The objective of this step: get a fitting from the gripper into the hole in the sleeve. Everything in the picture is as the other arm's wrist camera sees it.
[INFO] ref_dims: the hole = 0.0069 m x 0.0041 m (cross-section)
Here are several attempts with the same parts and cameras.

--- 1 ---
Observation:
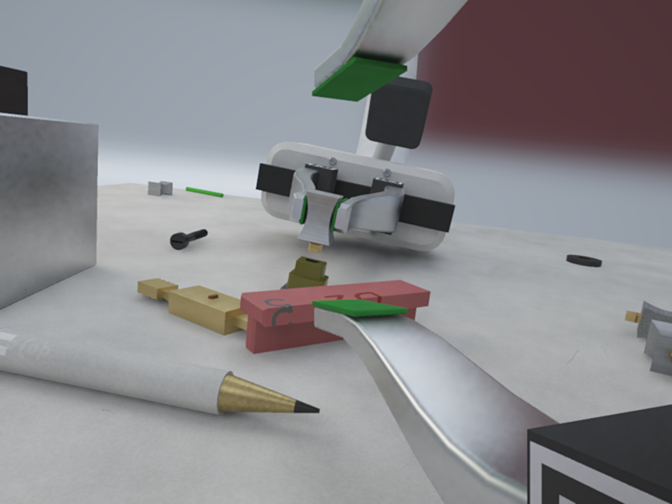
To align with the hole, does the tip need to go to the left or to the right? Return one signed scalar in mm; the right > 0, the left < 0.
0.0

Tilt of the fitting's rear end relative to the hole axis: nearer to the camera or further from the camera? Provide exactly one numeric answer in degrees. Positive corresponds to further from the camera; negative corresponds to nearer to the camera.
0

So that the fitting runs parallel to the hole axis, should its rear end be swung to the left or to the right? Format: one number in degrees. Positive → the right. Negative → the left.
0

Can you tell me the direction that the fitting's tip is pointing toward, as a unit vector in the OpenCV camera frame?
[-0.20, 0.96, 0.21]

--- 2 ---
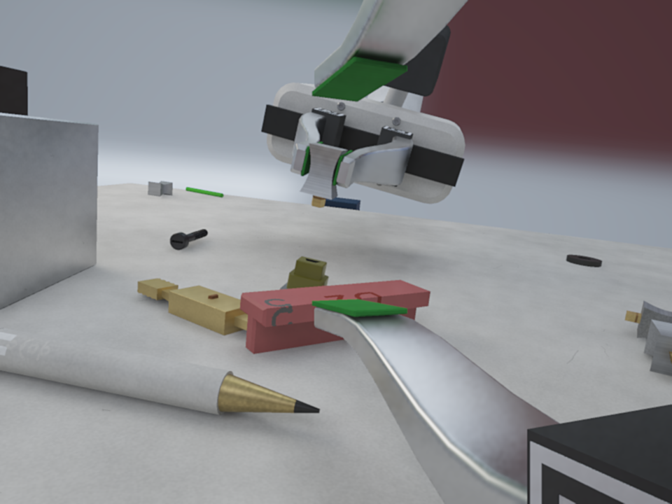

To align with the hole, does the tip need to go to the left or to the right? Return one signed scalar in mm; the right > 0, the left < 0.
2.7

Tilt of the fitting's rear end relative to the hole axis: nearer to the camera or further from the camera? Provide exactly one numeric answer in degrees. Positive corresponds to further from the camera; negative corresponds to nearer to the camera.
-3

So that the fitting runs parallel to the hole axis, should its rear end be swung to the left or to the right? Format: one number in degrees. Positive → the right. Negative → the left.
-1

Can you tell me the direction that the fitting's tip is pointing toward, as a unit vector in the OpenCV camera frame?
[-0.21, 0.94, 0.25]

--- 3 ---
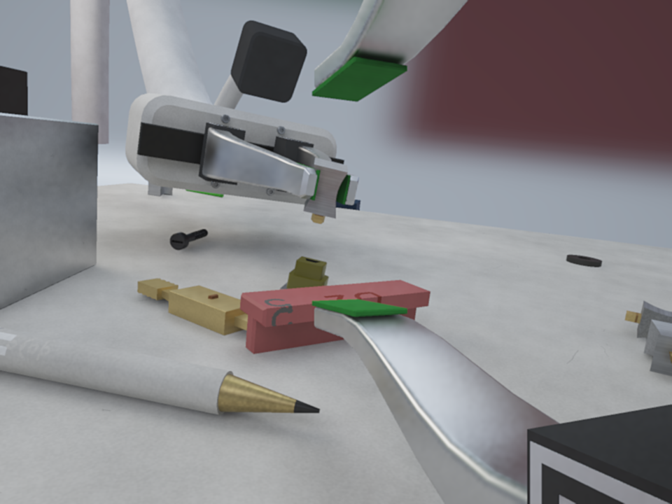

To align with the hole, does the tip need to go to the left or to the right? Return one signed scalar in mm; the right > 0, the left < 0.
1.1

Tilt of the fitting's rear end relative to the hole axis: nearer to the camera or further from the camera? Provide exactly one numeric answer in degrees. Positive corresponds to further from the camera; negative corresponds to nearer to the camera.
-9

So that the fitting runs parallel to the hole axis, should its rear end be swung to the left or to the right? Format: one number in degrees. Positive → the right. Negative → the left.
-3

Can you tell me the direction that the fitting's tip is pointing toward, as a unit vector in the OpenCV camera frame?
[-0.24, 0.90, 0.36]

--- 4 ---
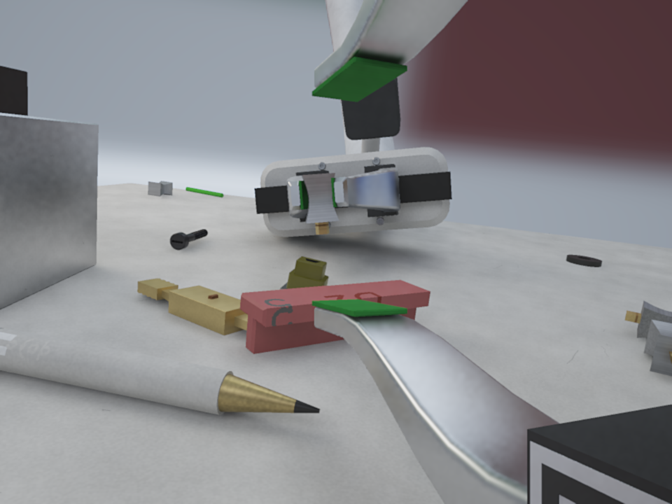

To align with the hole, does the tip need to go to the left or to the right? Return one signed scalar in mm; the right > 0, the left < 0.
-2.4

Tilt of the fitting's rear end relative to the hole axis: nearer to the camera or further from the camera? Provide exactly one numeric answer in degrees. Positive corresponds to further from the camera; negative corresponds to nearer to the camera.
7

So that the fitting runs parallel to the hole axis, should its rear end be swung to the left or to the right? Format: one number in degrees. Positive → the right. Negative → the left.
16

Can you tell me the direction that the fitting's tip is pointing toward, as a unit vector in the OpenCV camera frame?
[0.08, 0.99, 0.10]

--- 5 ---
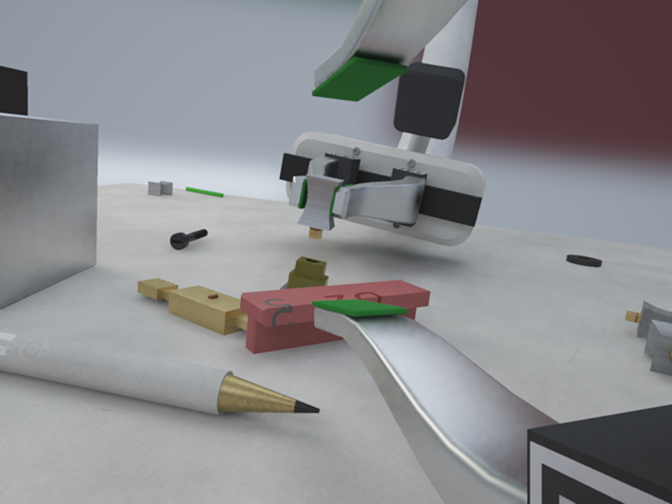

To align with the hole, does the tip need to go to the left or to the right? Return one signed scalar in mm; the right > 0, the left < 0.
1.2

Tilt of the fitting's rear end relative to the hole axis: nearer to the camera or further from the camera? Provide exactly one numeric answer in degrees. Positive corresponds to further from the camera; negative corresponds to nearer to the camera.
-1

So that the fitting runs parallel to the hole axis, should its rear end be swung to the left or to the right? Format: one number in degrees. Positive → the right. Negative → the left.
0

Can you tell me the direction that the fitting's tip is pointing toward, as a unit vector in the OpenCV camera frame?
[-0.20, 0.95, 0.23]
